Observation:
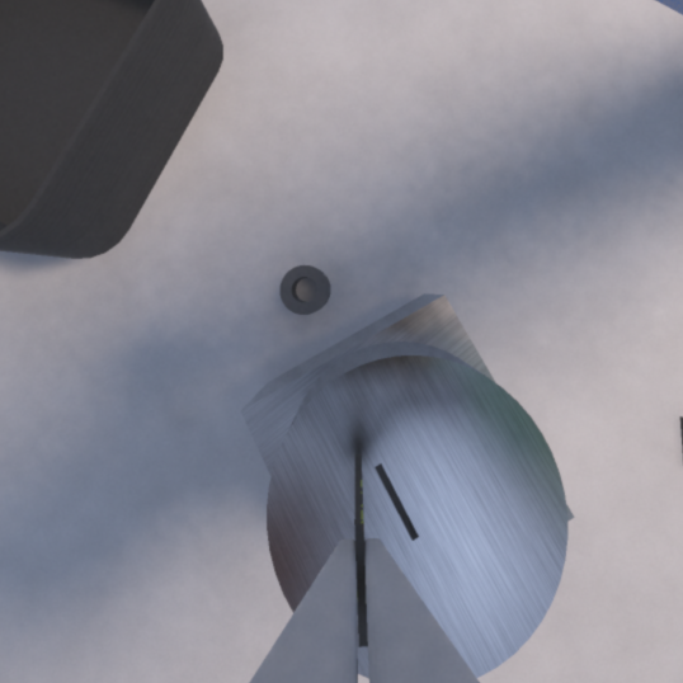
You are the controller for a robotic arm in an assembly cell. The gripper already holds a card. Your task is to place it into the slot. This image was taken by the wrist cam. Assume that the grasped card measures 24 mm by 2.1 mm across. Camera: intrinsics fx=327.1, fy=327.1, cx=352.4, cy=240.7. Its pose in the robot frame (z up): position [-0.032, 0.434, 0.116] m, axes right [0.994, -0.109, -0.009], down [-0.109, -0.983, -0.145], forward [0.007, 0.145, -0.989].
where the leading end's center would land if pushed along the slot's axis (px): x=359, y=491
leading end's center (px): x=359, y=494
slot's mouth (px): x=396, y=501
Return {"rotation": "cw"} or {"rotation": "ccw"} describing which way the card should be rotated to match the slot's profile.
{"rotation": "ccw"}
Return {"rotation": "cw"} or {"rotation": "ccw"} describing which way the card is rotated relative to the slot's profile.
{"rotation": "cw"}
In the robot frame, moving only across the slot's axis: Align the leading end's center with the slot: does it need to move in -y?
yes
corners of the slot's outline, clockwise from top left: x=374, y=467, x=381, y=463, x=419, y=536, x=412, y=541
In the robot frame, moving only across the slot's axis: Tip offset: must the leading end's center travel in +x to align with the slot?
yes
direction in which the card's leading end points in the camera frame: [0.01, 0.14, 0.99]
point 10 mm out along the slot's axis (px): x=400, y=523
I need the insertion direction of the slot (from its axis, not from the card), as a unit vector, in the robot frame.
[0.00, 0.00, -1.00]
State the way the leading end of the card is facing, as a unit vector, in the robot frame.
[0.00, 0.00, -1.00]
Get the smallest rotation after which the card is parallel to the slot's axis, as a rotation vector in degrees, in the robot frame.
[0, 0, 0]
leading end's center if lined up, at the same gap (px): x=397, y=504
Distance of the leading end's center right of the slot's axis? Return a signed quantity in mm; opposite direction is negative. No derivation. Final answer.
-11.5
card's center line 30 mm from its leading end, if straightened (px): x=361, y=576
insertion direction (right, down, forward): [0.01, 0.14, 0.99]
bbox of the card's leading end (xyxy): [354, 453, 364, 537]
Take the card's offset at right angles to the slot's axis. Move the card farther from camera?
Yes
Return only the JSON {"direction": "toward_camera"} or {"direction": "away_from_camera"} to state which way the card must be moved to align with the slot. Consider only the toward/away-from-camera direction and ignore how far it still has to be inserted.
{"direction": "away_from_camera"}
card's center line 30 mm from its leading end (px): x=361, y=576
